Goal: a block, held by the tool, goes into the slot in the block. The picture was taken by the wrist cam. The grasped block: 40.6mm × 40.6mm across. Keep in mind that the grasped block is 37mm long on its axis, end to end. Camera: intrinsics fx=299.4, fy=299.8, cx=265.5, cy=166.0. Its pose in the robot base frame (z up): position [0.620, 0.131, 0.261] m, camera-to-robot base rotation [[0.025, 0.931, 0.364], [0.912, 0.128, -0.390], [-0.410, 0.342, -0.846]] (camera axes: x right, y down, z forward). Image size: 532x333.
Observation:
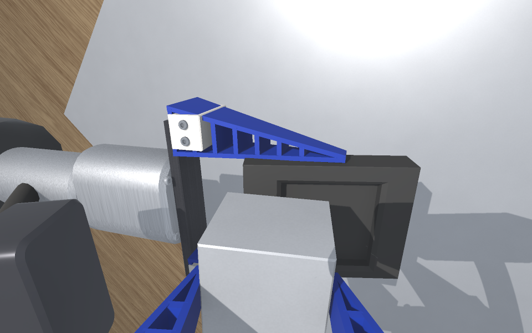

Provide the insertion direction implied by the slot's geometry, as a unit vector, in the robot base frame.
[0.00, -0.38, -0.93]
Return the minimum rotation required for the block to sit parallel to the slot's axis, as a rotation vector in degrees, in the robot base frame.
[-6, 1, 0]
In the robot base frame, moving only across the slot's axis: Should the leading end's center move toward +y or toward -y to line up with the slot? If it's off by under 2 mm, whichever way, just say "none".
+y
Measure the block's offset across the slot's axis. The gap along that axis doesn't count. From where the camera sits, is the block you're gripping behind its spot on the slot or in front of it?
In front
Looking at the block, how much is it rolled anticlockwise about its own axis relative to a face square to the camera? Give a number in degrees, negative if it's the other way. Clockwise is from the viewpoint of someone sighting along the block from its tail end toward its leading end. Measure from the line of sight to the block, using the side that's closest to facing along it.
6
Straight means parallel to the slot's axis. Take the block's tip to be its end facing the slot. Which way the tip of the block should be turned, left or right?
It should be turned to the left.
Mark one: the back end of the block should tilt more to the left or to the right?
right
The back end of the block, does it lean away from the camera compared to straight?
No
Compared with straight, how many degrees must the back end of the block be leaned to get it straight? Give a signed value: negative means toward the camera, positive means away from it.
+2°
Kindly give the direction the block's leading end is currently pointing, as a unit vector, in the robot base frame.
[0.01, -0.29, -0.96]
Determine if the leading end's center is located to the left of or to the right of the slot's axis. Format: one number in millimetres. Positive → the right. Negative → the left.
-24.3
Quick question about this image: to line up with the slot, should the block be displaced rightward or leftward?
It should be displaced rightward.
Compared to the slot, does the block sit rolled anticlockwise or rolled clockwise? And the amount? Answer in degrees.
clockwise, 2 degrees
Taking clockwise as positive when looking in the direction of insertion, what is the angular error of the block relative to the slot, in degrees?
2°
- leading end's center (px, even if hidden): x=275, y=238
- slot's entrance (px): x=328, y=228
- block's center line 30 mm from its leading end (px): x=265, y=291
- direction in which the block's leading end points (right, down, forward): [0.13, -0.35, 0.93]
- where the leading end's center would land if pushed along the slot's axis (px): x=275, y=217
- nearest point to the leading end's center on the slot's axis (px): x=334, y=251
